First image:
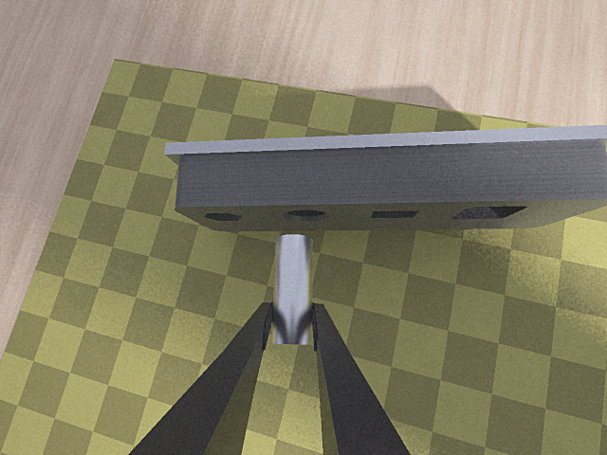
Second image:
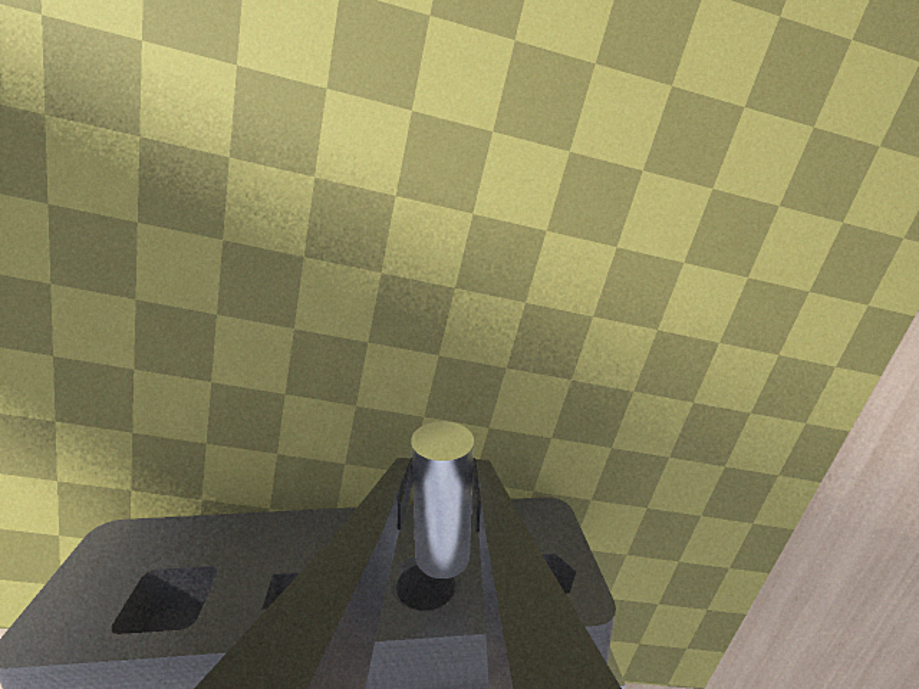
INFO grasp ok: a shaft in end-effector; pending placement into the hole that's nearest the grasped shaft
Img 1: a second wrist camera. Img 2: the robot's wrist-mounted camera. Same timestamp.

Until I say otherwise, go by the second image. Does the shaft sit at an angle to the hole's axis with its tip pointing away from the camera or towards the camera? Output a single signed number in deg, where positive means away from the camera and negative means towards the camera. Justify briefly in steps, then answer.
If it were straight, the shaft would be seen about 46° from end-on
It's seen about 40° from end-on
Its rear end leans 46 - 40 = 6° towards the camera, so its tip points away from the camera
Answer: 6

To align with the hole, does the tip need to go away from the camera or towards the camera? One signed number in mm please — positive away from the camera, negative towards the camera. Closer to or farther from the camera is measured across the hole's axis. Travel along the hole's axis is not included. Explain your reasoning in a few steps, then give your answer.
The second image: tip at (442, 554), hole at (425, 581)
The first image: tip at (294, 239), hole at (306, 215)
Let g be the gap along the axis, d the offset away from the second image's camera, and s the offset to the right in the second image
s ≈ 5.5 mm
In the second image it looks 7.3 mm out along the axis: 0.69 g + 0.72 d - 0.02 s = 7.3
In the first image it looks 11.1 mm out along the axis: 0.97 g + 0.22 d + 0.01 s = 11.1
Solving: g = 11.6 mm, d = -0.8 mm
Answer: 0.8

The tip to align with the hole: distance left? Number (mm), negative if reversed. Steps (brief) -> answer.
Tip at (442, 554), hole at (425, 581)
Gap along the axis ≈ 11.5 mm
Pushed straight in, it lands at (442, 582)
Its miss has a component of 16.8 px right
Scale that way ≈ 3.06 px/mm
Offset = 16.8 / 3.06 = 5.5 mm
Answer: 5.5
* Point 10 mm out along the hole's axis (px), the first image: (306, 236)
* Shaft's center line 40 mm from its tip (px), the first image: (291, 329)
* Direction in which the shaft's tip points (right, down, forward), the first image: [0.02, -0.95, 0.31]
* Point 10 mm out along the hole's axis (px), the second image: (425, 557)
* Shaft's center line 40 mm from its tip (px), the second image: (442, 456)
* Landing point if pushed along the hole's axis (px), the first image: (294, 215)
